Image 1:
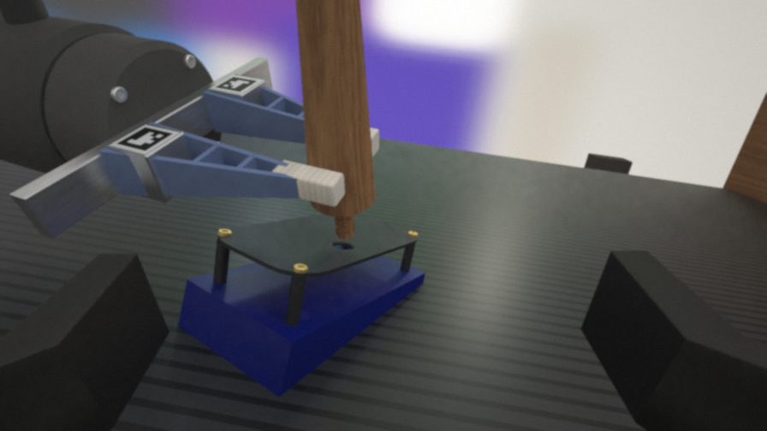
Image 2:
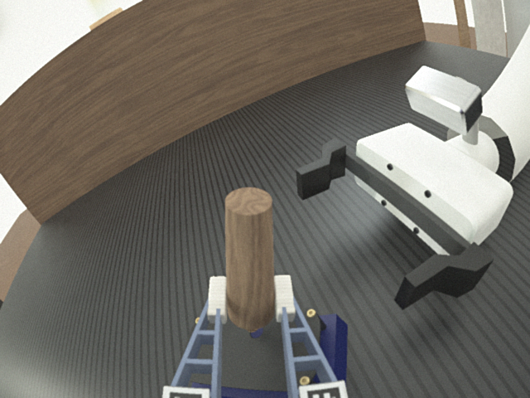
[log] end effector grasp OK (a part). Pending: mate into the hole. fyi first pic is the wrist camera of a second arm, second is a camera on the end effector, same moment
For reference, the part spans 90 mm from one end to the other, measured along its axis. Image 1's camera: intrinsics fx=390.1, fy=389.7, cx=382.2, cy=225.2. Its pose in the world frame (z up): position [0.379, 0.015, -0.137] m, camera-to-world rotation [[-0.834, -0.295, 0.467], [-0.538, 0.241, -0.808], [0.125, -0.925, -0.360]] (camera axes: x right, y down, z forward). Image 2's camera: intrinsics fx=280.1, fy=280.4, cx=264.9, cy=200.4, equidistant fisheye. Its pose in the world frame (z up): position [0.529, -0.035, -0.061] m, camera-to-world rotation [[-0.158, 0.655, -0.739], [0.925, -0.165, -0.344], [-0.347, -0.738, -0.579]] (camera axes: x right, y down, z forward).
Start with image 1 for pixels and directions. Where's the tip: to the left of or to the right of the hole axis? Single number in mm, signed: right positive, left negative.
0.2
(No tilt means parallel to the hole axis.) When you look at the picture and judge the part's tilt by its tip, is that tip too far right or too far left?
The tip is too far right.
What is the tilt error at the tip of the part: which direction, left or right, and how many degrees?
Right, 11°
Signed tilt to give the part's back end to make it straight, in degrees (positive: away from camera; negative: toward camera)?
+27°
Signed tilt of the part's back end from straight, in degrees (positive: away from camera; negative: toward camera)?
-27°
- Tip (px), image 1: [345, 233]
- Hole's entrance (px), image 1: [342, 245]
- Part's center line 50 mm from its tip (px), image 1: [337, 122]
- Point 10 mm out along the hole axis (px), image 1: [347, 222]
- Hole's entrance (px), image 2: [256, 330]
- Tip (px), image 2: [251, 326]
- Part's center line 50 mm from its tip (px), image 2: [250, 273]
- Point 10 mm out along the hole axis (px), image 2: [247, 324]
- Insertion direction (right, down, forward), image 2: [0.46, 0.71, 0.53]
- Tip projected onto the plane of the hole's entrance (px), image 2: [256, 330]
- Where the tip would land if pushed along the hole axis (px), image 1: [343, 245]
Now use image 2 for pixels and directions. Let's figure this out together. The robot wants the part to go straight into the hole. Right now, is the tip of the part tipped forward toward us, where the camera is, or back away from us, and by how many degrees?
Back away from us, 21 degrees.
